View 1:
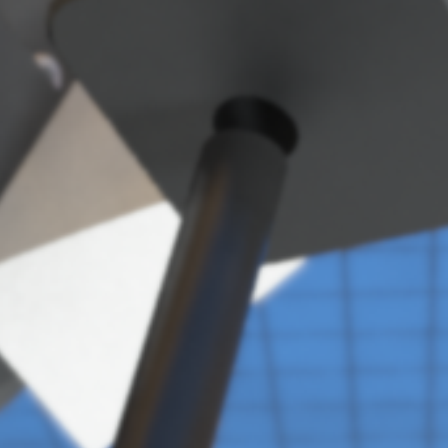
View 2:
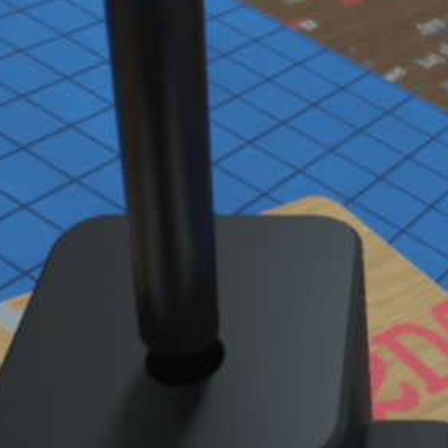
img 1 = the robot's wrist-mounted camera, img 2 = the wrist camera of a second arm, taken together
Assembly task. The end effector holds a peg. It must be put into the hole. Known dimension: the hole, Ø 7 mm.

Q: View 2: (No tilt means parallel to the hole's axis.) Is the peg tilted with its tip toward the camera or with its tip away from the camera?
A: It's tilted 2° with its tip away from the camera.
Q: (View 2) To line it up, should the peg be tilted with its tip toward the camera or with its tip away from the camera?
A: Tilt it 2° with its tip toward the camera.
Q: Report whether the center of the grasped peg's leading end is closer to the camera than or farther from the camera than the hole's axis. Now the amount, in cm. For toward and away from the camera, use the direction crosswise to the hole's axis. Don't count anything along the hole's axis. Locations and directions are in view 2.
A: 0.00 cm
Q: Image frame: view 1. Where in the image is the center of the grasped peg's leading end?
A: (244, 160)
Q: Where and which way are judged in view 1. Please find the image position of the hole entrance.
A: (255, 129)
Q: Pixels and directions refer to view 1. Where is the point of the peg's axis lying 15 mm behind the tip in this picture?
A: (200, 314)
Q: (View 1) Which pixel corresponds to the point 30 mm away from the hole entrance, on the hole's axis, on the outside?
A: (145, 426)
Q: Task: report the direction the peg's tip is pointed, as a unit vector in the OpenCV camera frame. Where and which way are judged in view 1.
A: [0.14, -0.76, 0.63]
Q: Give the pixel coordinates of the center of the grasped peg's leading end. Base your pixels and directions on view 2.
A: (179, 327)
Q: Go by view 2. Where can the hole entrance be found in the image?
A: (184, 357)
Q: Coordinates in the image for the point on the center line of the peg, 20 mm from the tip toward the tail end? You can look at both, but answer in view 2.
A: (164, 137)
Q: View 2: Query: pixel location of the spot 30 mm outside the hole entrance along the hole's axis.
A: (126, 61)
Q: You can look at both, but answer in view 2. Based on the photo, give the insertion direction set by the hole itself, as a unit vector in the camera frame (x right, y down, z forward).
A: [0.01, 0.80, 0.61]
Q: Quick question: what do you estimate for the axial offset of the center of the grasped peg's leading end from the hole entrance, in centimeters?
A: 0.36
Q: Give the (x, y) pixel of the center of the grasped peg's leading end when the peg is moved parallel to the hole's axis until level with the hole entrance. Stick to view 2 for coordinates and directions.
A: (185, 357)
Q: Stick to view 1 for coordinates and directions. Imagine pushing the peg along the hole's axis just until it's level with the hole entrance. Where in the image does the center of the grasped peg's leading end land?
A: (255, 129)
